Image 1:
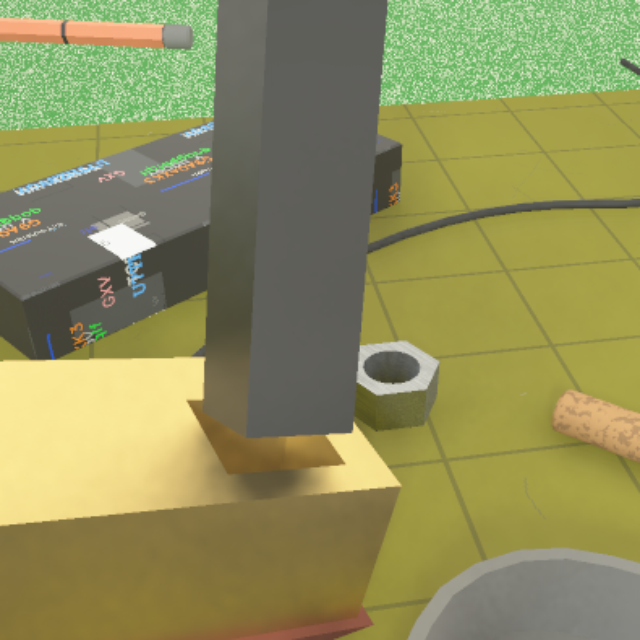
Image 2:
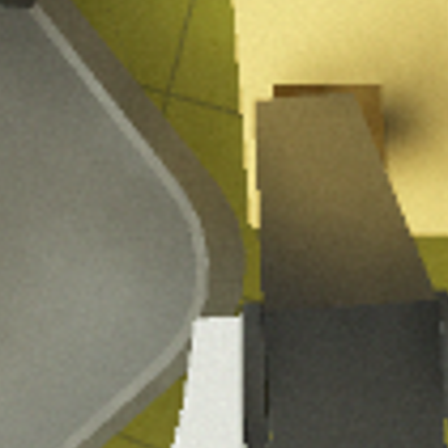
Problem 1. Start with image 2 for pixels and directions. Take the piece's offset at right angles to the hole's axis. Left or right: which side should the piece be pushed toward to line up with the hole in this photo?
right

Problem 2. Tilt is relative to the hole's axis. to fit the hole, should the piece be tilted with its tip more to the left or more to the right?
right
